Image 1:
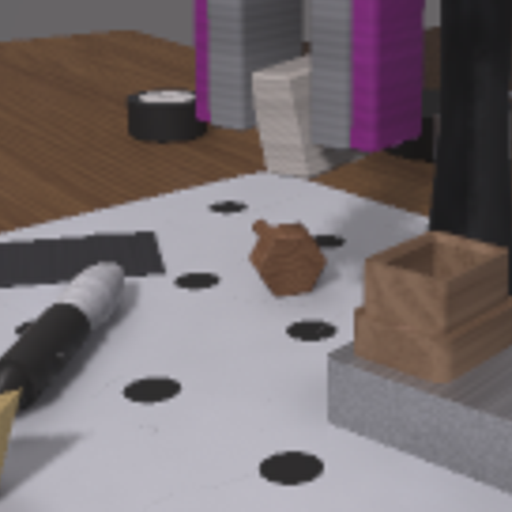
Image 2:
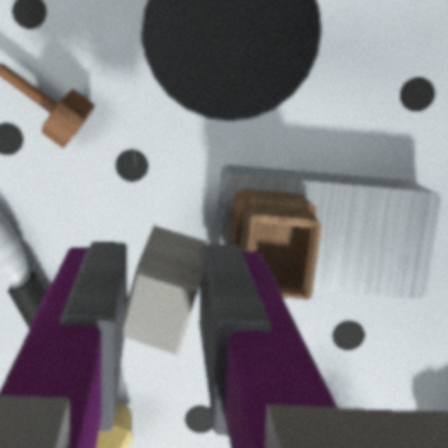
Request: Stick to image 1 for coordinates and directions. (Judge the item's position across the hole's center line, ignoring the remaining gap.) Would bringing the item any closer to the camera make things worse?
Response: No
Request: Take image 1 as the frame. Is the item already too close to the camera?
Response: No
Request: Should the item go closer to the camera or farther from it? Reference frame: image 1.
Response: Closer
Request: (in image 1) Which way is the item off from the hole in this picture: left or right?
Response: left
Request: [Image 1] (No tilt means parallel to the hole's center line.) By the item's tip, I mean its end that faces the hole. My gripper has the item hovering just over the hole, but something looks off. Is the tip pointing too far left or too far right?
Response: Too far right.
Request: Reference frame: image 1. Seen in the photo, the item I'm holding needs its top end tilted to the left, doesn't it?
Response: No
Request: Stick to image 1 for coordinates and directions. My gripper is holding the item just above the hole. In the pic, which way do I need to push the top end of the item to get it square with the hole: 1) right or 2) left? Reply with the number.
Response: 1
